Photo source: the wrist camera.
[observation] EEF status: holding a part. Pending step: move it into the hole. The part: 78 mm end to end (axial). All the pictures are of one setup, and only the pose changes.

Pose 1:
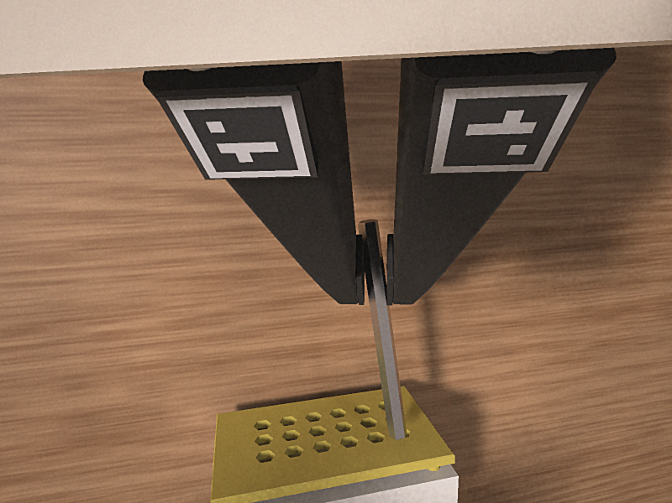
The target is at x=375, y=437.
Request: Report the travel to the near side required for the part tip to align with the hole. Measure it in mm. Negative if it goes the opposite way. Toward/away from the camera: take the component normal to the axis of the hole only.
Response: -4.6
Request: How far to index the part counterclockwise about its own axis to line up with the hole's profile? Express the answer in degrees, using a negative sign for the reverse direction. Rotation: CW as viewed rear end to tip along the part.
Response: 2
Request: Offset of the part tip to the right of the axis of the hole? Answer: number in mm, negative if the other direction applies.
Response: 8.0
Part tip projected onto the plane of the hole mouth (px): x=397, y=446

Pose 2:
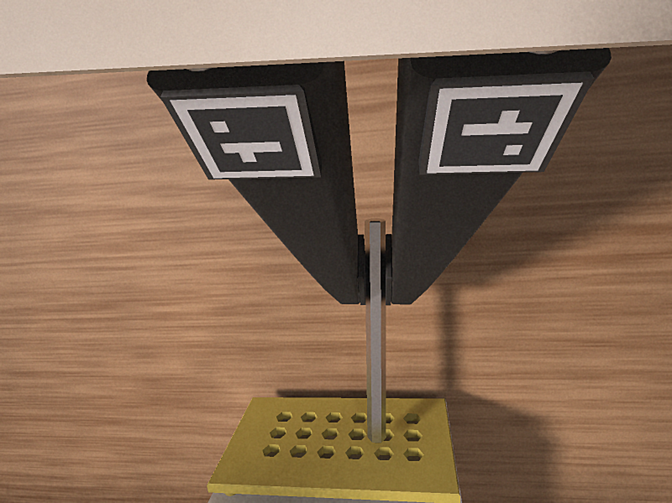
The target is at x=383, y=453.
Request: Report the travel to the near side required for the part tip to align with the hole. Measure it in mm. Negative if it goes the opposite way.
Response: 3.9
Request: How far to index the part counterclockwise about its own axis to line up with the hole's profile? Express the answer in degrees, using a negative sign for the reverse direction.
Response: -3
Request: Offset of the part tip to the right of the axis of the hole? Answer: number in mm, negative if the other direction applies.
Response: -2.0
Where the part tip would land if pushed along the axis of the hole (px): x=377, y=445

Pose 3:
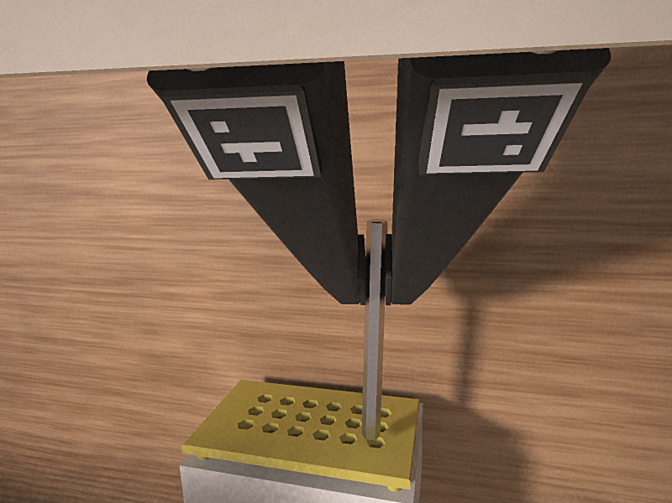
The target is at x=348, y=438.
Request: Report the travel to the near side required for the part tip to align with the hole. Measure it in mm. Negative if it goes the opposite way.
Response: -2.2
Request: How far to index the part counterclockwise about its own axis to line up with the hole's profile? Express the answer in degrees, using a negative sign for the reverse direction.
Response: -6
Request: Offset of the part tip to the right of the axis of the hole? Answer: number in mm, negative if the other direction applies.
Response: 8.1
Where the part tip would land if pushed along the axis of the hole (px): x=370, y=442

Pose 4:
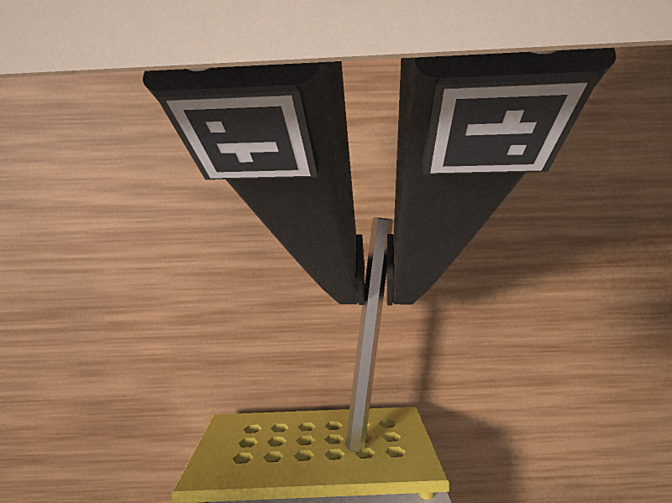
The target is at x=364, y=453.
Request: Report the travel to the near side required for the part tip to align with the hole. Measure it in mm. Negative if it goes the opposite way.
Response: 2.3
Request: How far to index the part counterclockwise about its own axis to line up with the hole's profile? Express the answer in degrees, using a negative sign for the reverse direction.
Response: 7
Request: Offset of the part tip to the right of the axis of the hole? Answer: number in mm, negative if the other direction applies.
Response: -3.4
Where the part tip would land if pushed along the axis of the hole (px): x=354, y=449

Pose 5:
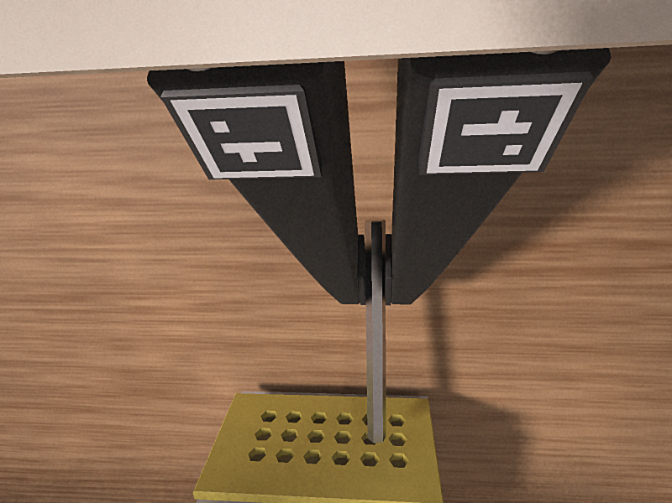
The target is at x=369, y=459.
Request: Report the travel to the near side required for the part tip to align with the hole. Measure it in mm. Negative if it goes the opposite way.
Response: 3.4
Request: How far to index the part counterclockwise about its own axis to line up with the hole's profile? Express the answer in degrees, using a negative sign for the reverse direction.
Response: -10
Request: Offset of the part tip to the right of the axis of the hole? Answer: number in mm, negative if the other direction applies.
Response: 2.6
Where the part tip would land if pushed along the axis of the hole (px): x=376, y=451

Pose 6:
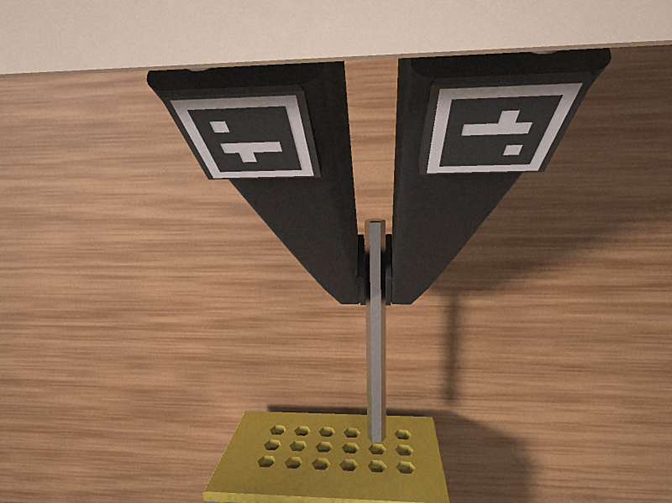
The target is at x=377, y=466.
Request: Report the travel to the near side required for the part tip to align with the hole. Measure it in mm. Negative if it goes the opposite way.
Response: 0.0
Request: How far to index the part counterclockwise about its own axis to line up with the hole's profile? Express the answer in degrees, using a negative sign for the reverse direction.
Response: 0
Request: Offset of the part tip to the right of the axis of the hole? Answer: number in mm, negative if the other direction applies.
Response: 0.0
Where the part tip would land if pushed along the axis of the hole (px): x=377, y=466
